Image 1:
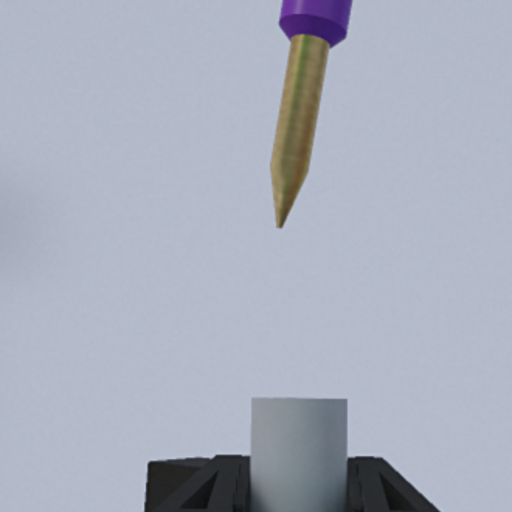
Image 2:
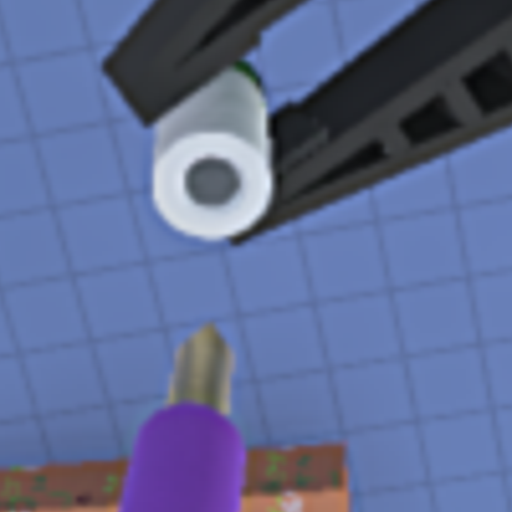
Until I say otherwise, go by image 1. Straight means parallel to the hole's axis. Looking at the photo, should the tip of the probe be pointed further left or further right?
It should be pointed further right.
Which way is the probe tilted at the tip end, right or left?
Left
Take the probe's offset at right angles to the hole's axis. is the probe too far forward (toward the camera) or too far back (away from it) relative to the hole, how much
too far back, 2.5 mm
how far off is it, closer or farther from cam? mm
farther, 2.5 mm
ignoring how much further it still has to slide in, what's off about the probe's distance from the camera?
it's too far
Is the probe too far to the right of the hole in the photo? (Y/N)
N
